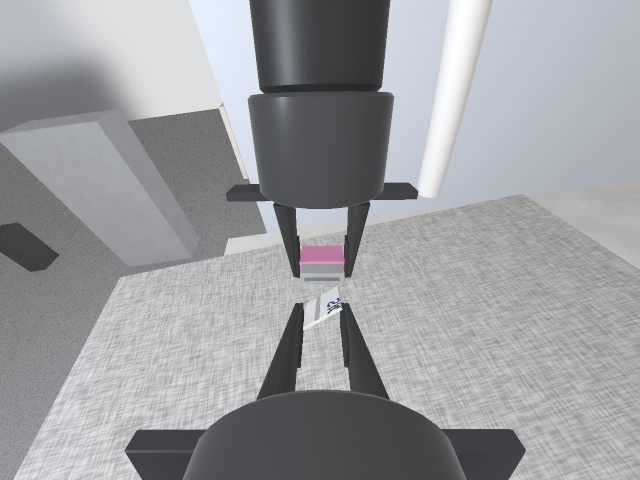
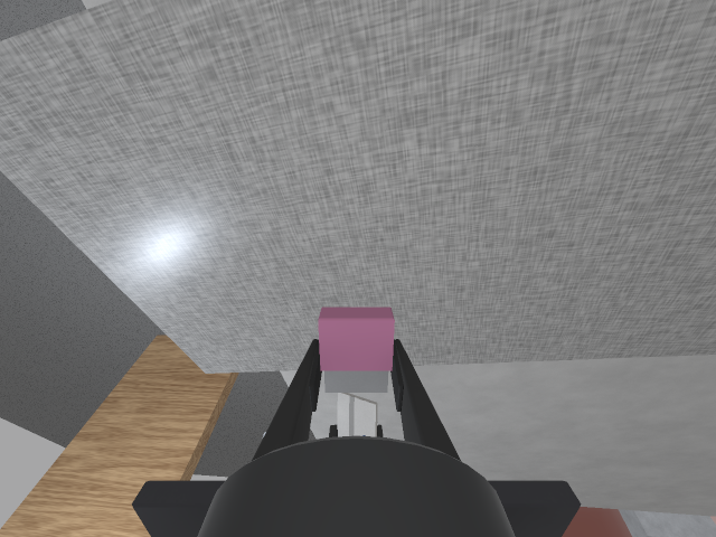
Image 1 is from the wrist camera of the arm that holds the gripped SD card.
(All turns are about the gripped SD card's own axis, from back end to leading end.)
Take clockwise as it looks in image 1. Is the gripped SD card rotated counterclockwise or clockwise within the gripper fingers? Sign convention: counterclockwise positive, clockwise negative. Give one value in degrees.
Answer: 30

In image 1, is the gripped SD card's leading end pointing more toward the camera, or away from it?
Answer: away
